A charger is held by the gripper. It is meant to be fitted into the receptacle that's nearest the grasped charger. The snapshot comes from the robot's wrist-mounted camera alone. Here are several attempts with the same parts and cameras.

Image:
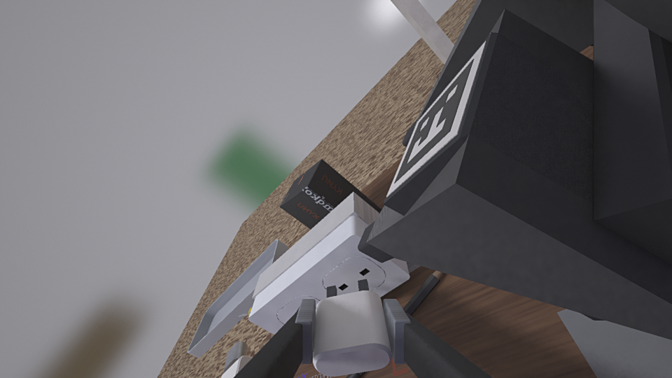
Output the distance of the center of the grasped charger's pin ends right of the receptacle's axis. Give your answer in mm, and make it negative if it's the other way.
-4.6

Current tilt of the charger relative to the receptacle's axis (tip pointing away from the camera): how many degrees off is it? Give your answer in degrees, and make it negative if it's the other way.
3

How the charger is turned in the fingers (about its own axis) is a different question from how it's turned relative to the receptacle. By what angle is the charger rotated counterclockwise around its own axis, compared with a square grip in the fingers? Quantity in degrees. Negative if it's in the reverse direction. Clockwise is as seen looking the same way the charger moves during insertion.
16

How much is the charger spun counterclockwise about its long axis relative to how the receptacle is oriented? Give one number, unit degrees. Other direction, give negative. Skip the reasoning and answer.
-32
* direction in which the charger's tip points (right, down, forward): [0.00, -0.47, 0.88]

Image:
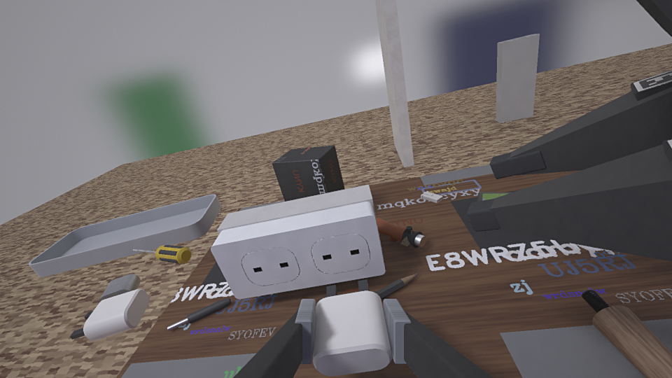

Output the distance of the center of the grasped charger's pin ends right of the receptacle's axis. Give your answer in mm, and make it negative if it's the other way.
3.6

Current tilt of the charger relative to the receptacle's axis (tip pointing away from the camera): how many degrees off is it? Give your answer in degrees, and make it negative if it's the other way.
-2

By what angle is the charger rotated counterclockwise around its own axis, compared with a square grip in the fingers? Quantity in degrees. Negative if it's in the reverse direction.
13

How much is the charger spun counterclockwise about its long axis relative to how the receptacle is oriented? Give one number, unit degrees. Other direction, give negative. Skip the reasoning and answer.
0
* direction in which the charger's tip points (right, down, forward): [0.00, -0.47, 0.88]

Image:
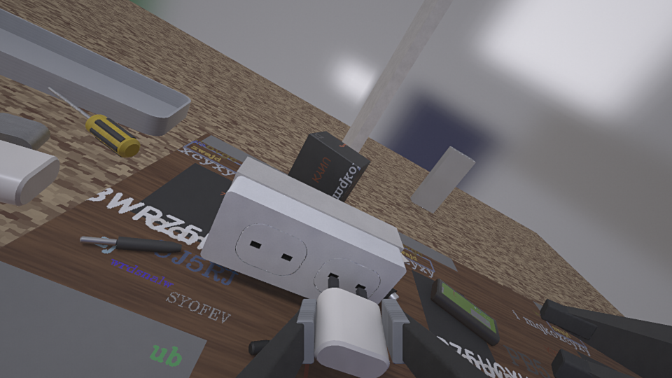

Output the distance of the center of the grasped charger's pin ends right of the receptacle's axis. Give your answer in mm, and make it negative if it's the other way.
0.1

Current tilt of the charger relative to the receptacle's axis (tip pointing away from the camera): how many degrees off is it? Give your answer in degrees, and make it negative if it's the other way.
0

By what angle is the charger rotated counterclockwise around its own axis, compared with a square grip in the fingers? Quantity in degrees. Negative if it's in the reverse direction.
-29

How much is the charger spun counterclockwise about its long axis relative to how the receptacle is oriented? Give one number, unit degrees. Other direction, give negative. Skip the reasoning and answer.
0
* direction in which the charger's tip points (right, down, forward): [0.00, -0.47, 0.88]

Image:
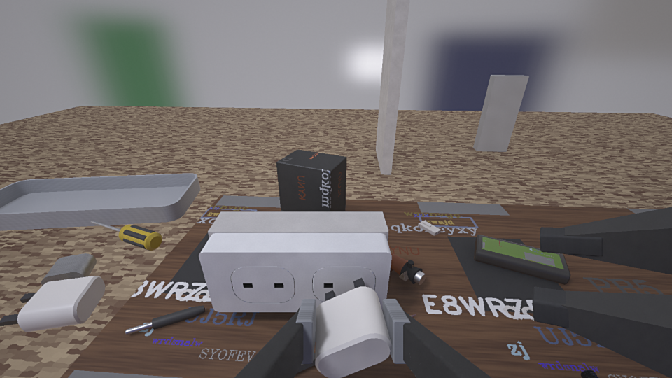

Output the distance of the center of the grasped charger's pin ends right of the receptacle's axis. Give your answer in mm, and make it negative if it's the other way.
0.2

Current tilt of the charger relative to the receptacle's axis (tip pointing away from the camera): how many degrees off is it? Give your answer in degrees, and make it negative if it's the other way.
6

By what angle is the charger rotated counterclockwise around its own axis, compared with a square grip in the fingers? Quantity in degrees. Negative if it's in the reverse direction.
27

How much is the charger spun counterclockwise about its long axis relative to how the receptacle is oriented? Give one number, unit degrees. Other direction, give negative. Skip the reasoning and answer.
27
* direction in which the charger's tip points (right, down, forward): [-0.05, -0.38, 0.92]

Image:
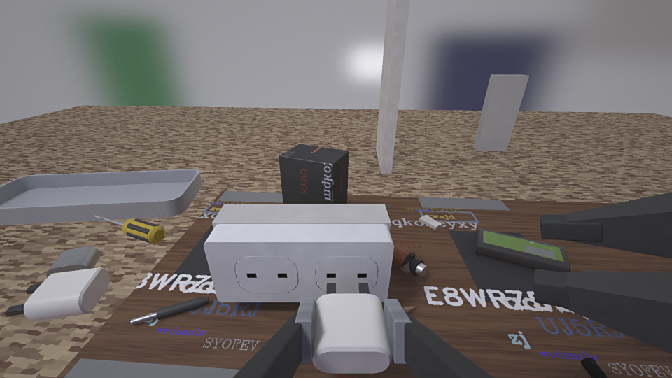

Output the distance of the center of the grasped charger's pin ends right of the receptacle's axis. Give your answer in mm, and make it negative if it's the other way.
0.0

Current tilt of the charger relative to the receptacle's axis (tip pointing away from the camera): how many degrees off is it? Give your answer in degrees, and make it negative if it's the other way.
0

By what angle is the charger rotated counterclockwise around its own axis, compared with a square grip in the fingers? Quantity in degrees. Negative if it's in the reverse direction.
0

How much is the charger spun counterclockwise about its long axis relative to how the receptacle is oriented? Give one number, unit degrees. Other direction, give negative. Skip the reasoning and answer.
0
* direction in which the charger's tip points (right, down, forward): [0.00, -0.47, 0.88]

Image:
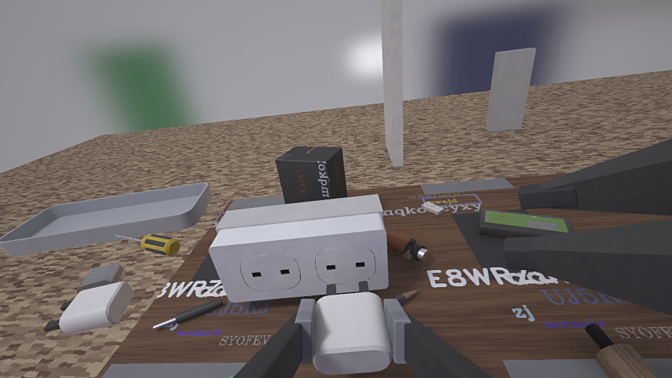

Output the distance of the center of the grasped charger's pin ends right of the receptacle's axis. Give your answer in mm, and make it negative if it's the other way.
0.2

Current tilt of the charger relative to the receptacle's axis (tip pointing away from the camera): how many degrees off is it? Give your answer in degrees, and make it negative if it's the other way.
0

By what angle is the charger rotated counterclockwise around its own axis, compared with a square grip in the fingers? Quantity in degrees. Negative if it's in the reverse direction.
7

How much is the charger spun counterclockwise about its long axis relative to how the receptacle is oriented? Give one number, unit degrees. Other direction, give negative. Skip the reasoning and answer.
0
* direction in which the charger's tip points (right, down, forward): [0.00, -0.47, 0.88]

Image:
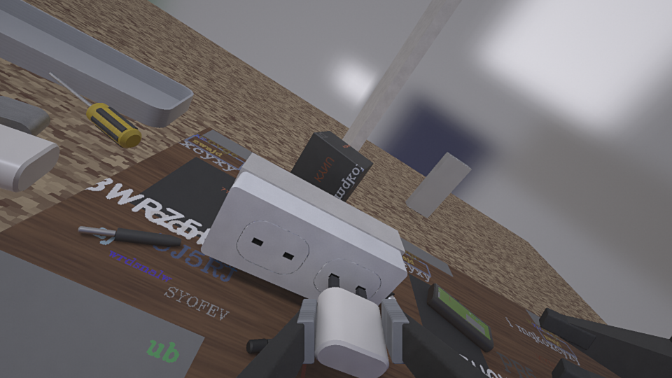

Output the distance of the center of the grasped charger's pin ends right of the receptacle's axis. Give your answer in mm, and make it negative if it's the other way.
0.0

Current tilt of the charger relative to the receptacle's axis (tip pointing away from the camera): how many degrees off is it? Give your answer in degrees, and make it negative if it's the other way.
0

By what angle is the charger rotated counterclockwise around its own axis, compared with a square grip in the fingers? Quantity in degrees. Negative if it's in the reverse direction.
-31

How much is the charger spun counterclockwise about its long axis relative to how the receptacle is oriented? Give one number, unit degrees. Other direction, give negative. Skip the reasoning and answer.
0
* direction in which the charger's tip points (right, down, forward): [0.00, -0.47, 0.88]

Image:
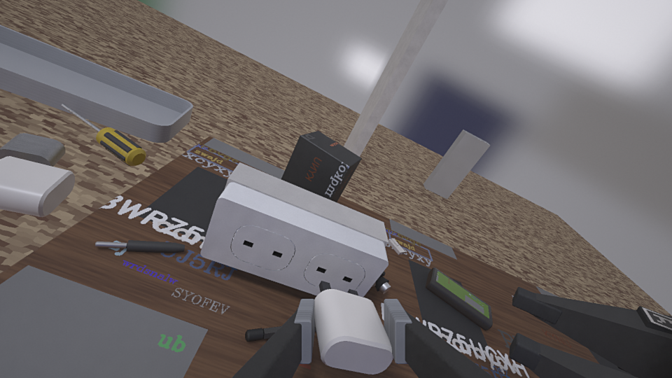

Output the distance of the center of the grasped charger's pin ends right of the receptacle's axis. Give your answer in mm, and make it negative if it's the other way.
2.6

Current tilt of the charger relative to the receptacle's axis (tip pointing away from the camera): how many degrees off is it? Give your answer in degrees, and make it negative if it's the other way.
8

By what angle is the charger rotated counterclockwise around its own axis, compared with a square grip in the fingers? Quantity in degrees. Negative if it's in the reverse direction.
-27

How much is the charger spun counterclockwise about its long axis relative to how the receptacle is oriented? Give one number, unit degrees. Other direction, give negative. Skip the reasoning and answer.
-2
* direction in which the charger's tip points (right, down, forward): [-0.18, -0.37, 0.91]
